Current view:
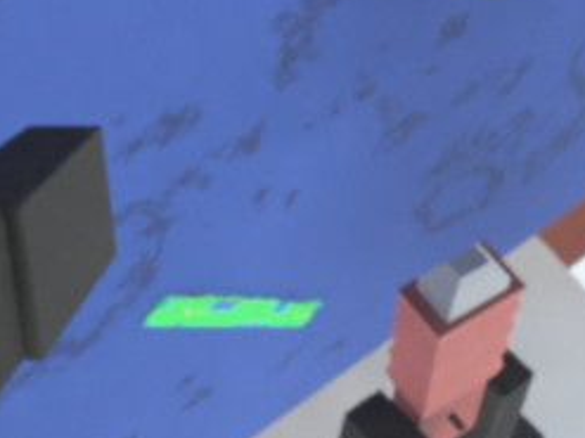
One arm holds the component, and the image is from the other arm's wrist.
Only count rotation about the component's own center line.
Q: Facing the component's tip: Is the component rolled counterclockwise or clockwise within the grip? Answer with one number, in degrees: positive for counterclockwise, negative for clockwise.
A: -6
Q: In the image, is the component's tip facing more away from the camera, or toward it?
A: Toward
